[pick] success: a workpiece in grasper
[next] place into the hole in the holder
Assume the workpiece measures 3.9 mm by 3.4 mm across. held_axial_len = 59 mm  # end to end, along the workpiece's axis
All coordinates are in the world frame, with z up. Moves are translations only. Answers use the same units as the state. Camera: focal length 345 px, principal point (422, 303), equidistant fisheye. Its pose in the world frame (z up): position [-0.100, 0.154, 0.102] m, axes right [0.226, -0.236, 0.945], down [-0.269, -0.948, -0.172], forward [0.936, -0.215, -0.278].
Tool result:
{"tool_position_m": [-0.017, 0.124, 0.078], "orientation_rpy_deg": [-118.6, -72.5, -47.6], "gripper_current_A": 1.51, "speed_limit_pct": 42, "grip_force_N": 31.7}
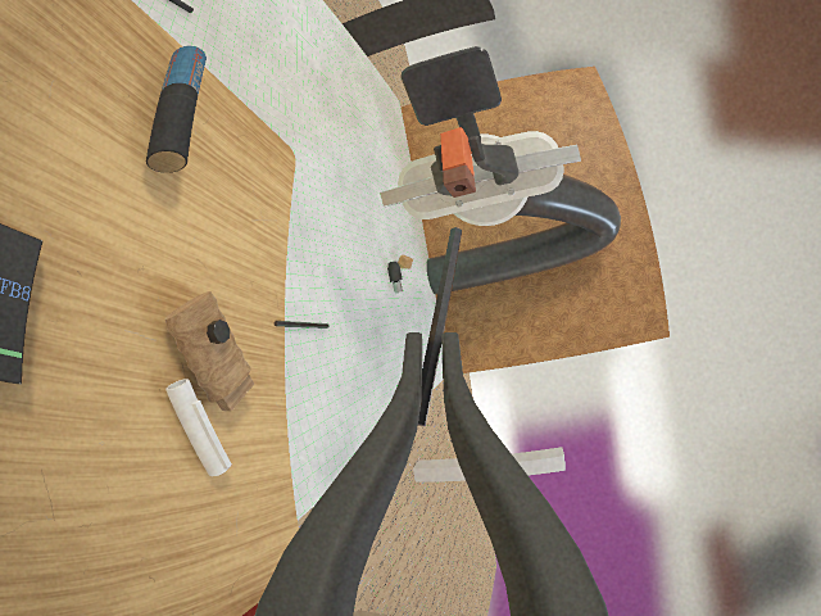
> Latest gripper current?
1.51 A
